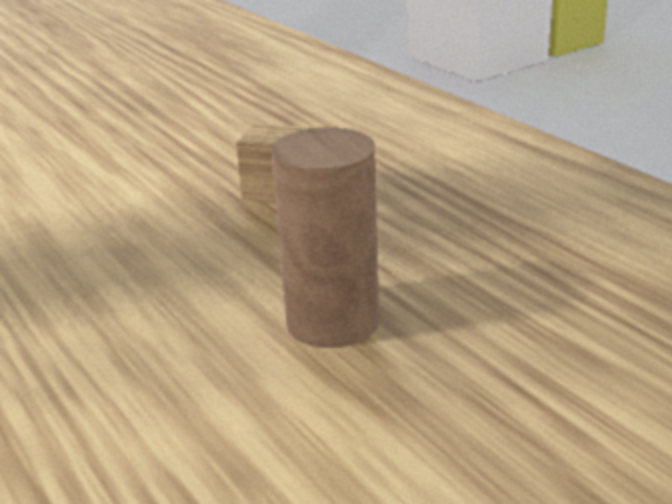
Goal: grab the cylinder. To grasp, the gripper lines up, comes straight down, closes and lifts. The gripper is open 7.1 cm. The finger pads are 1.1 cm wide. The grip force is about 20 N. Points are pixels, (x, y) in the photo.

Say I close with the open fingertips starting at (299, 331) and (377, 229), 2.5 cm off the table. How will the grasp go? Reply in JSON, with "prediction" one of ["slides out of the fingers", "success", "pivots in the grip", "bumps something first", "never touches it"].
{"prediction": "success"}
